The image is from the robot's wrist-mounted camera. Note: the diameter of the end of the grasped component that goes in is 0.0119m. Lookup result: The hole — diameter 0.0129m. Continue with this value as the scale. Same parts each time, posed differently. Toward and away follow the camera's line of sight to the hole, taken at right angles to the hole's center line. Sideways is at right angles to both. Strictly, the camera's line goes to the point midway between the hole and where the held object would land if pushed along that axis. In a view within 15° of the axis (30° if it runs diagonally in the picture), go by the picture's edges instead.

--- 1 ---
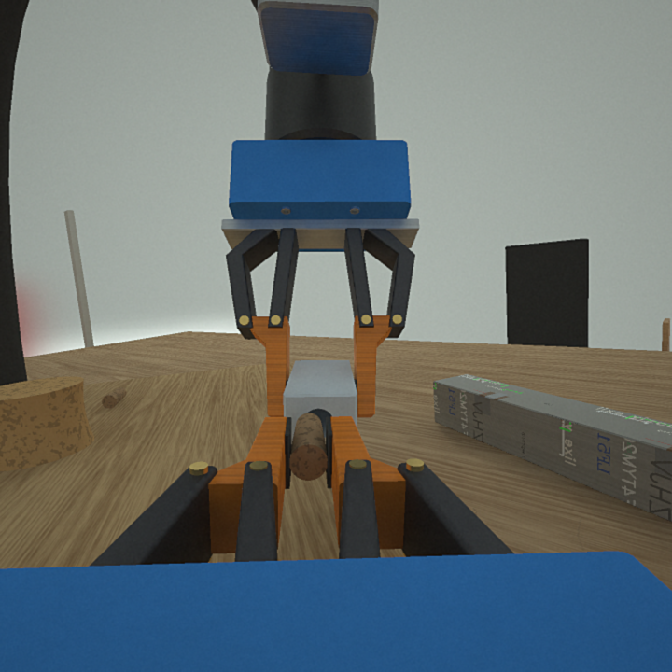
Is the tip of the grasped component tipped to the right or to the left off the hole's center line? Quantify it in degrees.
Left, 2.5°

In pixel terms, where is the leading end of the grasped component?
[308, 425]

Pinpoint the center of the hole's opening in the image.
[318, 423]

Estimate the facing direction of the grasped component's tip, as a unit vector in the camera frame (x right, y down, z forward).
[-0.06, -0.16, 0.98]

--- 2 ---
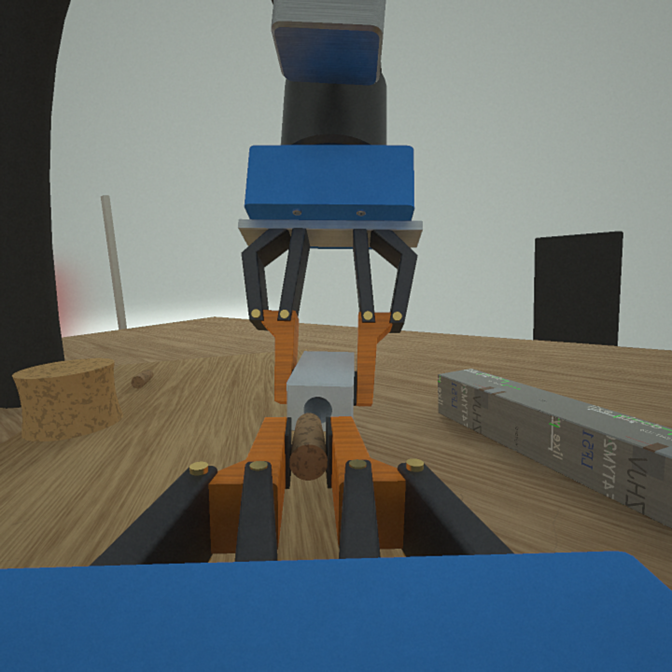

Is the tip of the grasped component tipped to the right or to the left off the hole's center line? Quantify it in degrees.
Left, 5.7°

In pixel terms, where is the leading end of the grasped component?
[308, 425]

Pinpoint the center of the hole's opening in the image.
[317, 410]

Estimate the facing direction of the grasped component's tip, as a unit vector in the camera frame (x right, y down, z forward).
[-0.06, -0.16, 0.98]

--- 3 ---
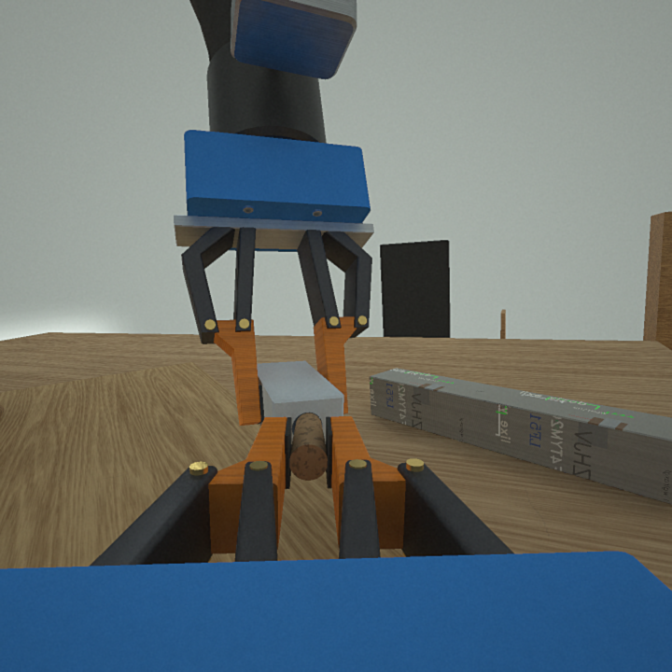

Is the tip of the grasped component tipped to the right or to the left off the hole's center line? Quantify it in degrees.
Right, 14.4°

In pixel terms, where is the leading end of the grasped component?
[308, 425]

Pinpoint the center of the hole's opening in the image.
[307, 427]

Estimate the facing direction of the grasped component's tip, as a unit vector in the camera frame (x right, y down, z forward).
[-0.06, -0.16, 0.98]

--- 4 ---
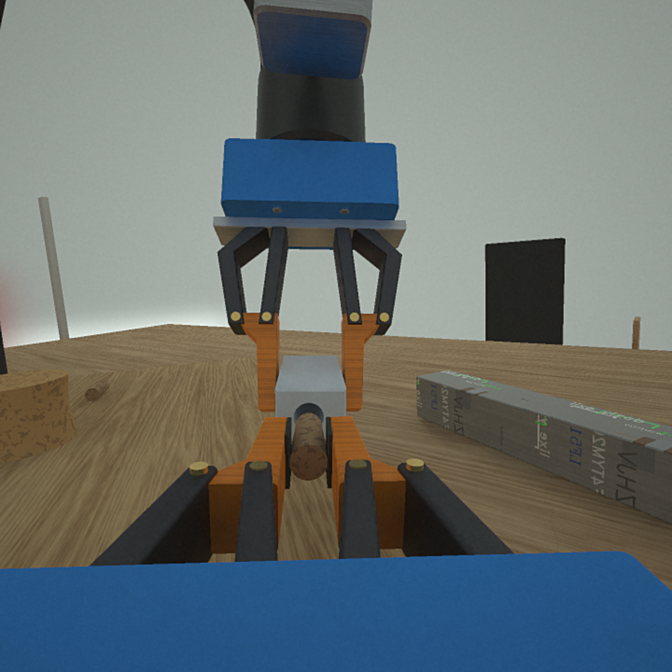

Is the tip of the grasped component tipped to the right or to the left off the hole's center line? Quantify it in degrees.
0.0°

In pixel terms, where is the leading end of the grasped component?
[308, 425]

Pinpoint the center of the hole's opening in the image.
[308, 417]

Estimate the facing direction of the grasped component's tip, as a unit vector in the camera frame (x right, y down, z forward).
[-0.06, -0.16, 0.98]

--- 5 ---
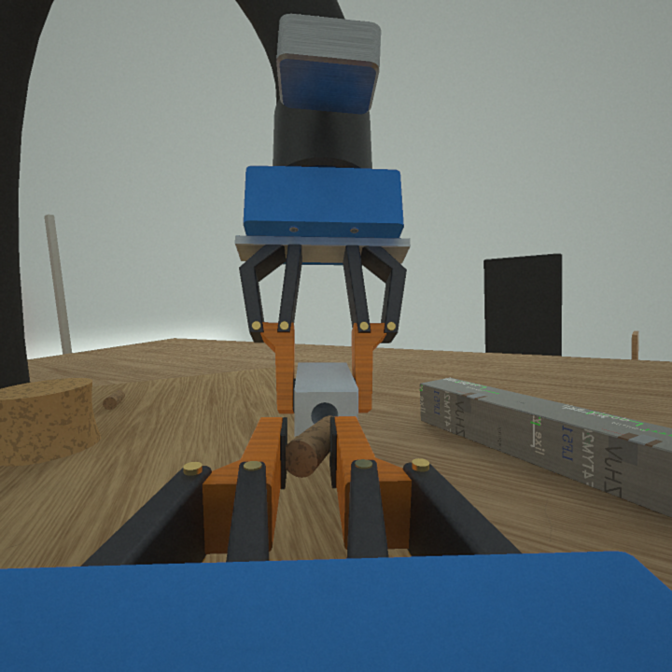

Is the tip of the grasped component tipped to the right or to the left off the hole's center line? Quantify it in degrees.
Right, 20.7°

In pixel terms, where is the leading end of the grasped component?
[331, 428]

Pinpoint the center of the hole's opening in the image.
[324, 415]

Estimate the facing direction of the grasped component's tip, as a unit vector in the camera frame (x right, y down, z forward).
[0.30, -0.10, 0.95]

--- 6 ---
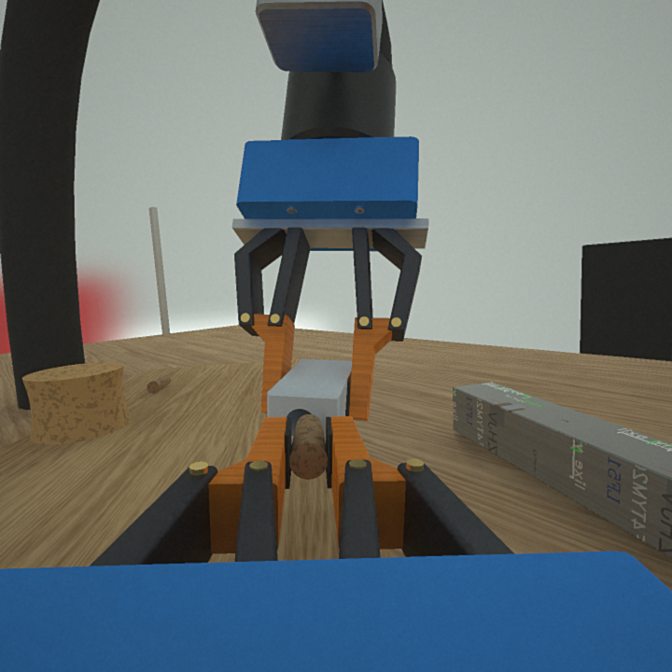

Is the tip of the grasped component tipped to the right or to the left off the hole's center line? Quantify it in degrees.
Left, 9.1°

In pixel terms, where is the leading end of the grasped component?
[309, 426]

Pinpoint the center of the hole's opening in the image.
[300, 423]

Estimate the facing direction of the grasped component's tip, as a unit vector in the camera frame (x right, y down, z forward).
[-0.06, -0.13, 0.99]

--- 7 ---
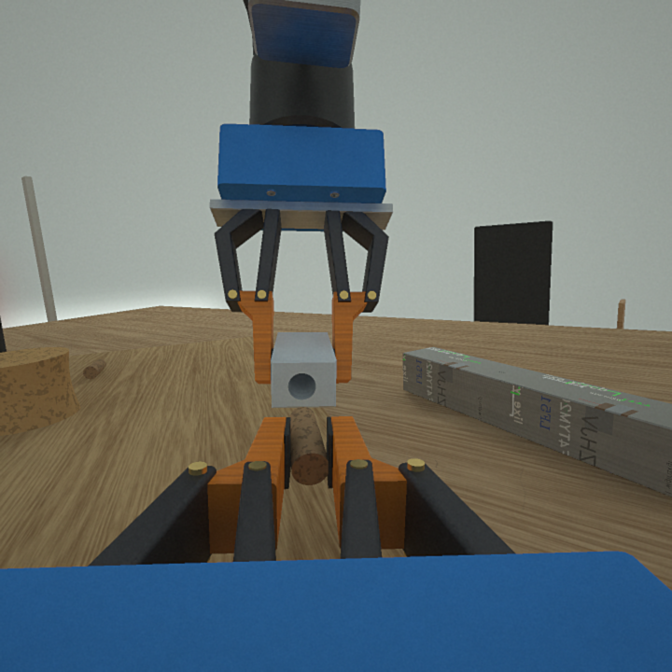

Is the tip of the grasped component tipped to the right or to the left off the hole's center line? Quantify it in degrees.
Left, 4.2°

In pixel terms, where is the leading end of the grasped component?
[302, 418]

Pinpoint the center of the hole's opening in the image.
[302, 386]

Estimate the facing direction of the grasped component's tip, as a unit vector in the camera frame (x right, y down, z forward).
[-0.16, -0.33, 0.93]

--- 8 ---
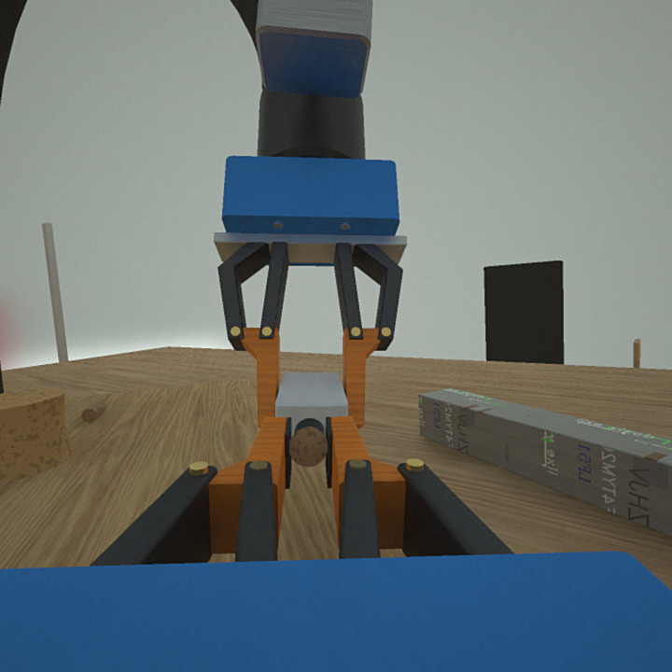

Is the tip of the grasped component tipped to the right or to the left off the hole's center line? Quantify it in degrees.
Right, 0.8°

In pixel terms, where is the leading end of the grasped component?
[309, 440]

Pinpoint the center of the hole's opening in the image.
[309, 433]

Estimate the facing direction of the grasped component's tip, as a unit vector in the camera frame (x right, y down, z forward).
[-0.05, 0.17, 0.98]
